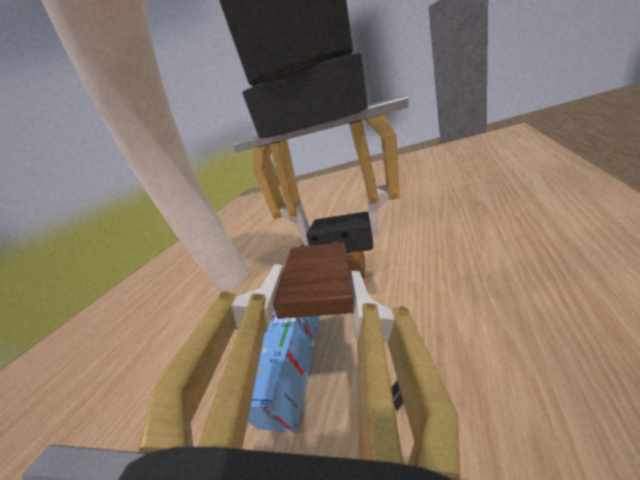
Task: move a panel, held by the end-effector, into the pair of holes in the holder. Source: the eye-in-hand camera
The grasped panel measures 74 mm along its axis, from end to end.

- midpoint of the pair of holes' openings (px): (329, 237)
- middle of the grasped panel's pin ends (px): (318, 245)
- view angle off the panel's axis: 26 degrees
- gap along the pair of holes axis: 13.3 mm
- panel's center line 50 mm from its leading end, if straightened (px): (304, 283)
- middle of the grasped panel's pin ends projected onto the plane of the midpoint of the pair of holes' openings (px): (321, 238)

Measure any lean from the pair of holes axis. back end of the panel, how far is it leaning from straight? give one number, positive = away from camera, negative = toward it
-5°

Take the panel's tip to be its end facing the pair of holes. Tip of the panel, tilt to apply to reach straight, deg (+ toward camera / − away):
5°

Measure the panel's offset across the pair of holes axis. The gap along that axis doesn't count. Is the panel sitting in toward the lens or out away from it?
out

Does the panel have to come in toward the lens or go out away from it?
in

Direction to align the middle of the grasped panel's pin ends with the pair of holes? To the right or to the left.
right

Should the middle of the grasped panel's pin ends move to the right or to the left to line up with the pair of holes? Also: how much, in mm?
right, 5.8 mm

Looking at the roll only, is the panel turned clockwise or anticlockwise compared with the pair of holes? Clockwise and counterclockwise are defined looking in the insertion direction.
clockwise

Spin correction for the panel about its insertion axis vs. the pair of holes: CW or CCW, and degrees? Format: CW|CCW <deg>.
CCW 5

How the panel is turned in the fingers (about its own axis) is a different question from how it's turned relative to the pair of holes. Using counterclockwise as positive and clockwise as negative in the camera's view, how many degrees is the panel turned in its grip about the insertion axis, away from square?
+12°

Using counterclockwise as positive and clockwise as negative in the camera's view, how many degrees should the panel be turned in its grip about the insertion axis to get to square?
-12°

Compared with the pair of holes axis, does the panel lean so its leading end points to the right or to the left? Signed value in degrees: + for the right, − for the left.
-7
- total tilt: 9 degrees
